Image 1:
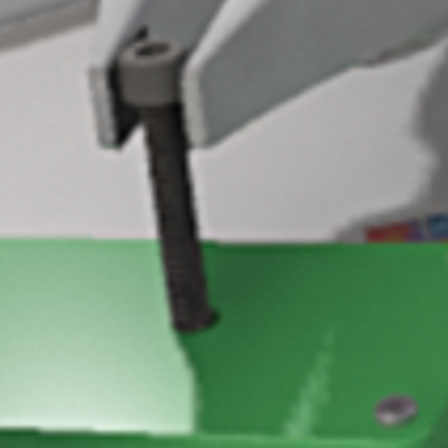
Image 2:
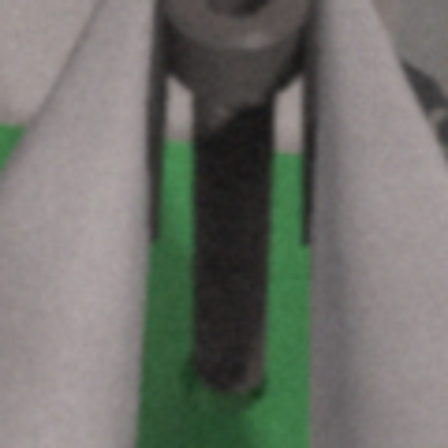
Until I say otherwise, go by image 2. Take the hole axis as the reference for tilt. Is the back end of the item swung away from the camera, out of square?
No
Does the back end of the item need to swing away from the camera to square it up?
Yes
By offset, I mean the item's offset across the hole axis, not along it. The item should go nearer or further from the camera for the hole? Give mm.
Nearer, 1 mm.
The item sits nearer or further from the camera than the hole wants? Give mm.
Further, 1 mm.
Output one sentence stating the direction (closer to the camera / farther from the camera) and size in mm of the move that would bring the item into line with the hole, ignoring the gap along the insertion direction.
Move it 1 mm closer to the camera.
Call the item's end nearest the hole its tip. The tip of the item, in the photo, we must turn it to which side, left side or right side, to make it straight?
left
